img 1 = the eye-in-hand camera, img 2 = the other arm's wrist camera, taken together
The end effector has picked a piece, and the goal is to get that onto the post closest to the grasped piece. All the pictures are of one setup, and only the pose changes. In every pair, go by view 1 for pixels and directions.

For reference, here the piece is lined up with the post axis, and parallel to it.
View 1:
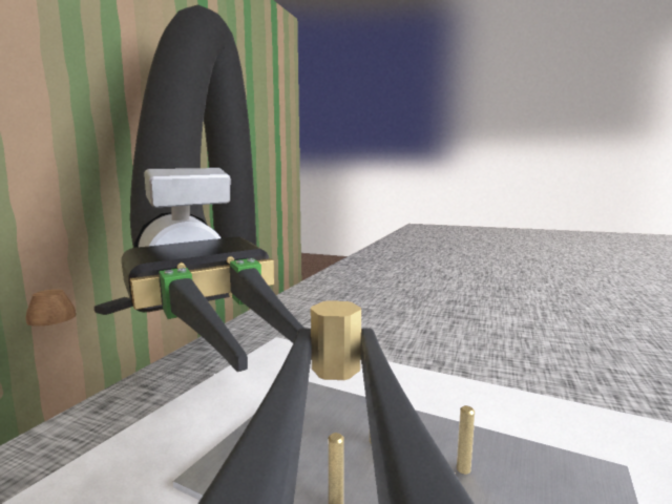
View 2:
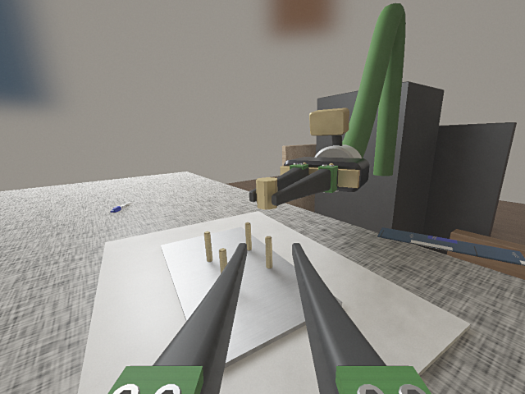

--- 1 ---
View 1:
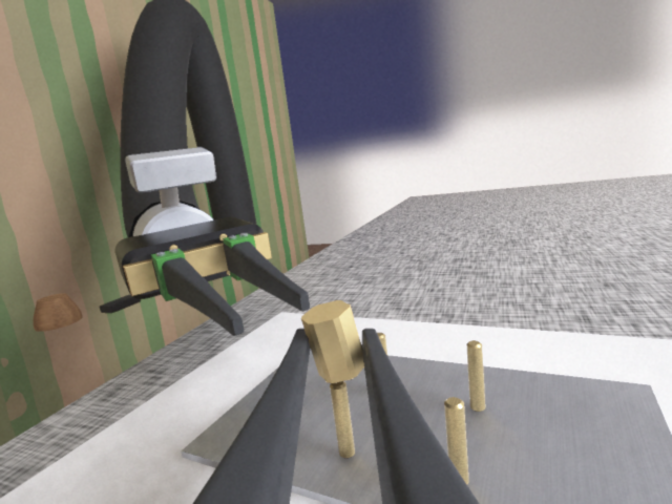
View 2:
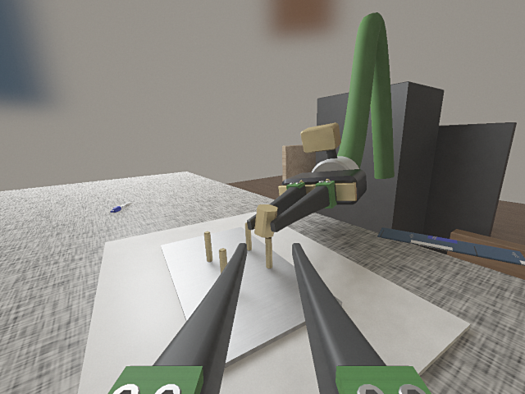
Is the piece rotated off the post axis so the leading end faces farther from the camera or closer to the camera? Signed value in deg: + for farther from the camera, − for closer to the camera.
1
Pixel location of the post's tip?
(337, 382)

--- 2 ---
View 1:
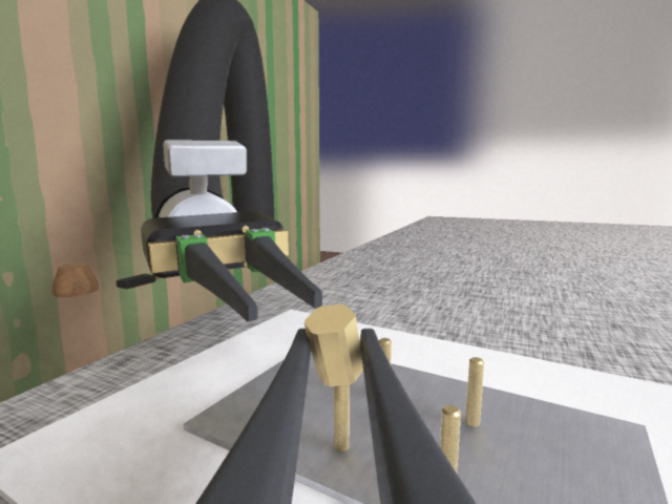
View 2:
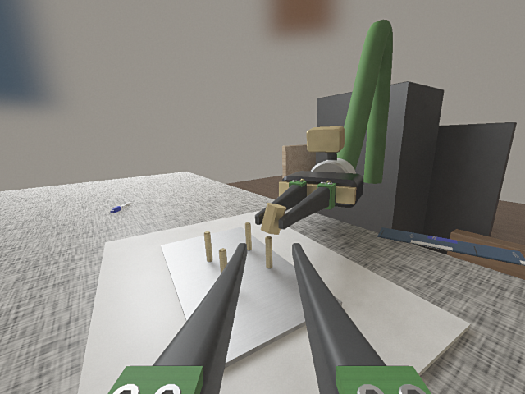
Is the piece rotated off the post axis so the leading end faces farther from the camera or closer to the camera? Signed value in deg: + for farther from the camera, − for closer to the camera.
15
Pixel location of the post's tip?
(341, 378)

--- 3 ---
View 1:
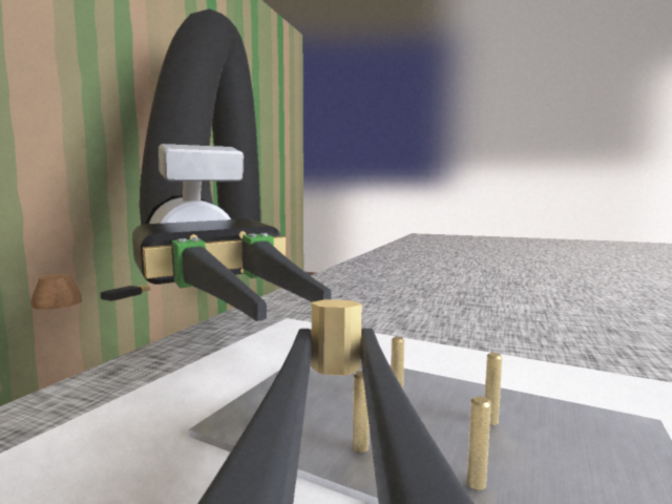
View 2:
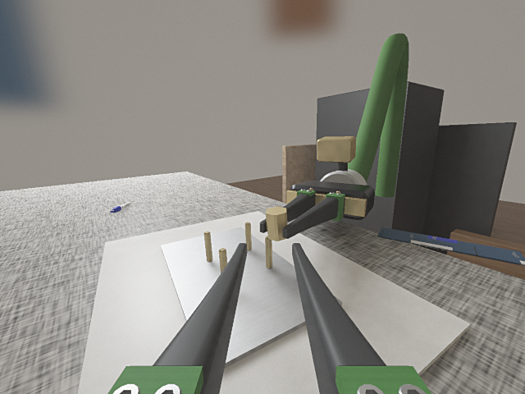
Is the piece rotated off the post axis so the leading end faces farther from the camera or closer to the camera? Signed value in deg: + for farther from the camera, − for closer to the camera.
-6
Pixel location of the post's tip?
(361, 373)
